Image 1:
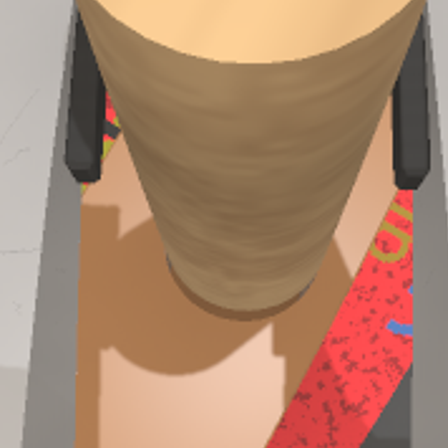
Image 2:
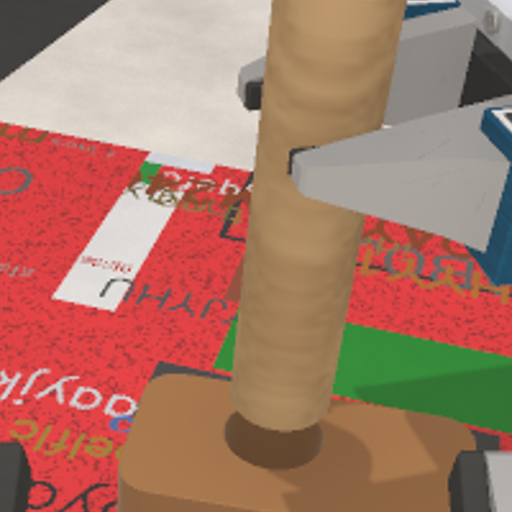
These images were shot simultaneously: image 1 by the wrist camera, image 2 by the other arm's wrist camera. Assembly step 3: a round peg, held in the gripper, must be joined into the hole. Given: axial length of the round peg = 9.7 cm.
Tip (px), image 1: [246, 229]
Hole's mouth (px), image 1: [243, 243]
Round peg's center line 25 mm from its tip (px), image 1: [247, 186]
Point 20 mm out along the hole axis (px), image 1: [249, 217]
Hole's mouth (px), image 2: [273, 434]
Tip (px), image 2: [279, 395]
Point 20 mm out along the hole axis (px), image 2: [283, 368]
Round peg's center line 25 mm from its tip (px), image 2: [292, 309]
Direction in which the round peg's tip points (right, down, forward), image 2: [-0.10, 0.74, 0.66]
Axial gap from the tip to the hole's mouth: 12.1 mm
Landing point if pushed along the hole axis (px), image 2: [274, 434]
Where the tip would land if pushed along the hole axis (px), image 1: [243, 244]
